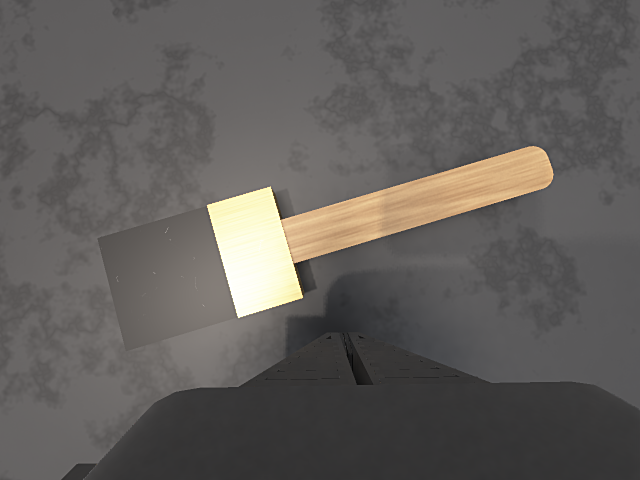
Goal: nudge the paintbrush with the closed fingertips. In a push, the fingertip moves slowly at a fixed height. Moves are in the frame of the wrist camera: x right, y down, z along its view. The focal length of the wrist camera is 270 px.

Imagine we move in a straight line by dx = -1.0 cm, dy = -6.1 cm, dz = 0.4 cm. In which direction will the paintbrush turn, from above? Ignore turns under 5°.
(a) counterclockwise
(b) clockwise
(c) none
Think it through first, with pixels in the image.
The push goes from [342, 346] to [317, 201].
In the image, it goes mostly up.
The center of mass is at [292, 241].
The push's line passes right of the center of mass.
Pushing up, right of the center of mass, turns it counterclockwise.
Answer: a
